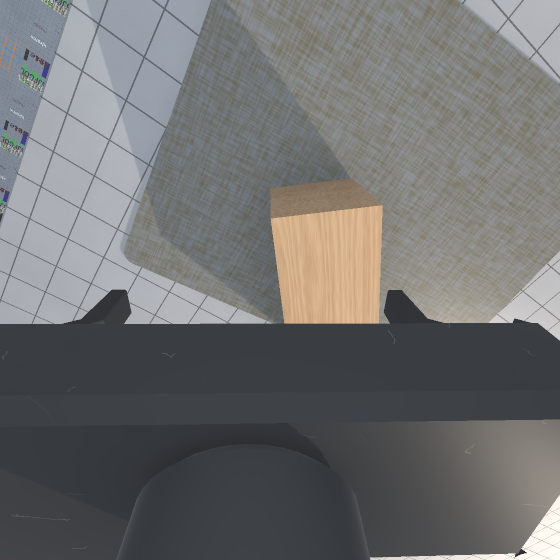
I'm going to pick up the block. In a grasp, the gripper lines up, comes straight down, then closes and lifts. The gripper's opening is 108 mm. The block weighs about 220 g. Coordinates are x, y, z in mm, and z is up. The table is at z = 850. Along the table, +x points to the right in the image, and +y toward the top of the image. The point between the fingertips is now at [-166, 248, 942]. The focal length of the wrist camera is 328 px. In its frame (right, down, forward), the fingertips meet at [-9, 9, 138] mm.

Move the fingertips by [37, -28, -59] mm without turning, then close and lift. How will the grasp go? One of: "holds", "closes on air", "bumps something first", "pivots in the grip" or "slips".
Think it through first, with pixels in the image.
Open fingertips: [235, 289] and [407, 290]
Their height above the table: 33 mm
Way in: clear.
The fingers overlap it by 31 mm from their tips.
Width at the pads: 52 mm
Once gripped, the pads press on it about 5° from head-on.
Weight: about 220 g
Center of mass: [322, 285], 4 mm horizontally from the middle of where it's gripped
The pads can hold that.
Answer: holds

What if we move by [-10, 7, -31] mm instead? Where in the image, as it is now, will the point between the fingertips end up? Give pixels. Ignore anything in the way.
[239, 256]

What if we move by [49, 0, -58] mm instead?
[346, 248]

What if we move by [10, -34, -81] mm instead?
[278, 281]

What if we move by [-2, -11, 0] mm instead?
[254, 324]
